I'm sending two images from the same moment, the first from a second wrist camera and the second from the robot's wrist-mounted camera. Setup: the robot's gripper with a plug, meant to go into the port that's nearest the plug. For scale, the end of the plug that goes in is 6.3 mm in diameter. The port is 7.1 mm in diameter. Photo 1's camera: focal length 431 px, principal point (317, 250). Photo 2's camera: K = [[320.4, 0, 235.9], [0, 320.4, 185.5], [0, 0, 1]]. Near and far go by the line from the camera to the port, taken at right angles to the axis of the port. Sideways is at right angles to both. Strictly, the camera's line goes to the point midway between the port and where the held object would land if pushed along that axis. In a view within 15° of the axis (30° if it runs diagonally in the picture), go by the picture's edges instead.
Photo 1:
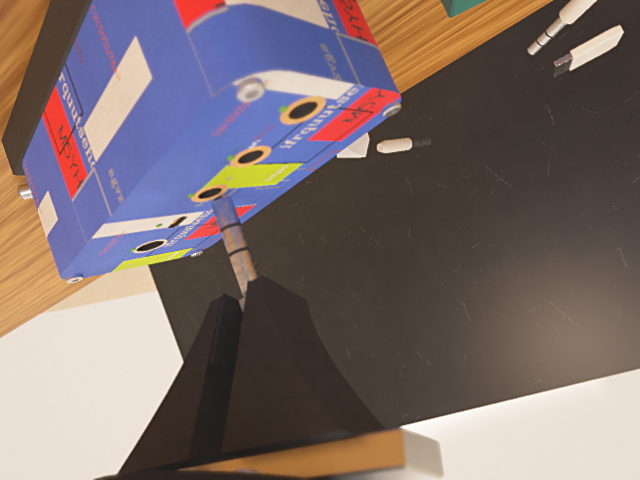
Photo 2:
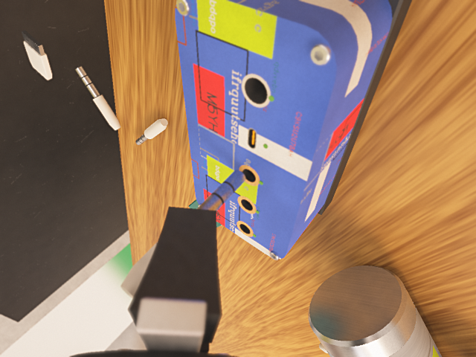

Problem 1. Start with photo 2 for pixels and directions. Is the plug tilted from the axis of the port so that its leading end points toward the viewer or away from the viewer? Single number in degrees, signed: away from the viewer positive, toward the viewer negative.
1

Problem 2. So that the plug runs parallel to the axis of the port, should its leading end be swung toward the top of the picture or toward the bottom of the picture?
Down

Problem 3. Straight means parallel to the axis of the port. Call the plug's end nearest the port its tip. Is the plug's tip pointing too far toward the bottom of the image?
No

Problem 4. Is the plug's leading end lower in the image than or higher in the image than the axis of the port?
Higher

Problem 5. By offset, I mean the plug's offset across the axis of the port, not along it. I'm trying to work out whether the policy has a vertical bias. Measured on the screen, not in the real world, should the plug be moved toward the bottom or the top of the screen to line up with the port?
Bottom

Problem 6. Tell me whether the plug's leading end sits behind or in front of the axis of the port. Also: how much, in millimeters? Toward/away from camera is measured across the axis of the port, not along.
Behind, 1.2 mm

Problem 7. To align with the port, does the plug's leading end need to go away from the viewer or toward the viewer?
Toward
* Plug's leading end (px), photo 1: (220, 198)
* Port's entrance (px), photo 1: (209, 193)
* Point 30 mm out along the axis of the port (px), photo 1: (248, 290)
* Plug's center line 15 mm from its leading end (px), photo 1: (237, 246)
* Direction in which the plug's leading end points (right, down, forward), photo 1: [-0.36, -0.92, 0.15]
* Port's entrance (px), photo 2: (249, 175)
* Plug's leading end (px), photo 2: (240, 174)
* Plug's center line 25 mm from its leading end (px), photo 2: (204, 212)
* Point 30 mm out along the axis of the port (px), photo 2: (202, 220)
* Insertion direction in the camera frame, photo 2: [0.61, -0.59, 0.53]
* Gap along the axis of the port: 1.9 mm
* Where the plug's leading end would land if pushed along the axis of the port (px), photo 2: (243, 172)
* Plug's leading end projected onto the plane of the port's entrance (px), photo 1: (218, 192)

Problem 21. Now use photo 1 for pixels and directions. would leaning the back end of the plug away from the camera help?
yes

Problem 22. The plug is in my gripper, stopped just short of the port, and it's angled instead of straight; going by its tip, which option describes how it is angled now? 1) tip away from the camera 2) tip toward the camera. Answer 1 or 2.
1
